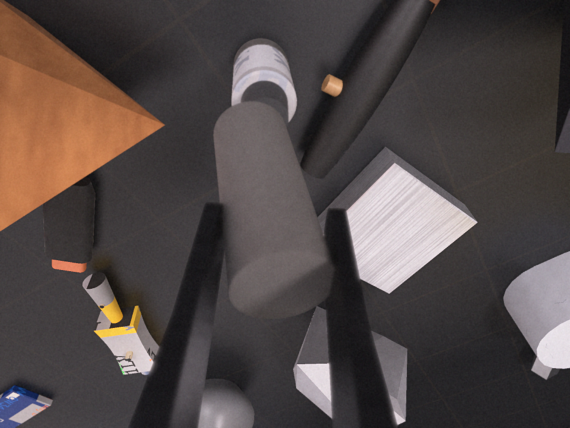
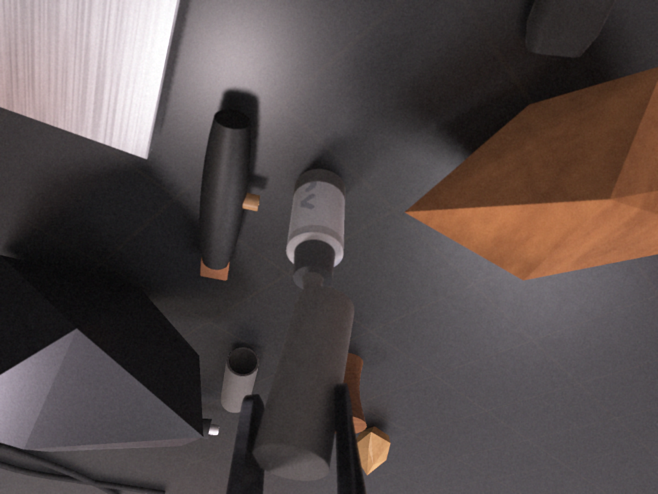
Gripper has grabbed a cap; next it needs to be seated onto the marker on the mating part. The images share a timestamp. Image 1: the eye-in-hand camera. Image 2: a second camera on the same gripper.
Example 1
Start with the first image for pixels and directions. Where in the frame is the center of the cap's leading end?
(250, 134)
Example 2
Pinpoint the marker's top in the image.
(266, 131)
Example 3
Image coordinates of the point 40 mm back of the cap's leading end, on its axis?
(277, 261)
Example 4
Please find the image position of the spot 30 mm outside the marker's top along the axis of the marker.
(273, 203)
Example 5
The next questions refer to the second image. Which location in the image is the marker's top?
(311, 297)
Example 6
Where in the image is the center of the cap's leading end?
(325, 306)
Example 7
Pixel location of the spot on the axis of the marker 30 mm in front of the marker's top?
(303, 393)
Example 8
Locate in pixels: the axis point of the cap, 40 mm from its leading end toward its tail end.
(295, 439)
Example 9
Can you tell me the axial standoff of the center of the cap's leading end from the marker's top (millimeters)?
3.0 mm
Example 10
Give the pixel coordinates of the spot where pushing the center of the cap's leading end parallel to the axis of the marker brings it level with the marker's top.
(325, 297)
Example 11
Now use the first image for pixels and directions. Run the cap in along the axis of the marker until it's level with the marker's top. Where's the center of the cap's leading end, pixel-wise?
(250, 128)
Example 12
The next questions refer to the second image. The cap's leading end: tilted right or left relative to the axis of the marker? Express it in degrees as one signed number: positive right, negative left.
7
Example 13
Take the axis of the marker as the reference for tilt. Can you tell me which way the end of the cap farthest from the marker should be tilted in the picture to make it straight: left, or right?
Right
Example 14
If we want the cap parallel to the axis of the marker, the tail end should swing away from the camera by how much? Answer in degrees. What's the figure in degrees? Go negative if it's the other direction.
4
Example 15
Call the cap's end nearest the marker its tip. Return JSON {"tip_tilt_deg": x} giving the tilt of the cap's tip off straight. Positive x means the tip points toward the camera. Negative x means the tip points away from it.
{"tip_tilt_deg": -4}
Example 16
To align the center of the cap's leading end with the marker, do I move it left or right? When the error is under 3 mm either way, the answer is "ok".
left
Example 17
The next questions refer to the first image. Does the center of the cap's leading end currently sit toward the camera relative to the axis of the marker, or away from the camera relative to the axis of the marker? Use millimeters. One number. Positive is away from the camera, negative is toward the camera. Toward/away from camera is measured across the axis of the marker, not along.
-1.0
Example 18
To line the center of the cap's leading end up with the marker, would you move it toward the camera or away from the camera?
away
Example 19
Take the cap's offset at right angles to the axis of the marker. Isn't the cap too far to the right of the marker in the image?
No
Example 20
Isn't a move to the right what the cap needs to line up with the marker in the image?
Yes
